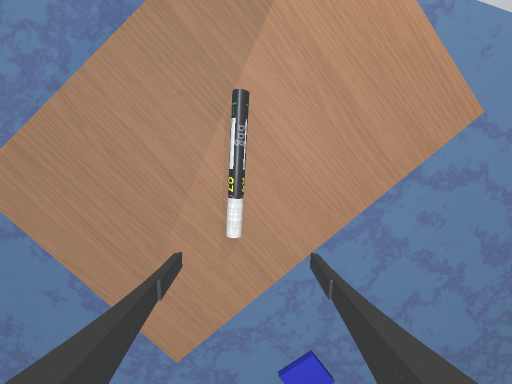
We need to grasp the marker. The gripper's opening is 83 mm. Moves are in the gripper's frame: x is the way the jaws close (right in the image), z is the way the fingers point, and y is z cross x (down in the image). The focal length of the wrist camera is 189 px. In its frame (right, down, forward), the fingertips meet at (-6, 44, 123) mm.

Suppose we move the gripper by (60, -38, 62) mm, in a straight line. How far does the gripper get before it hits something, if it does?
All the way
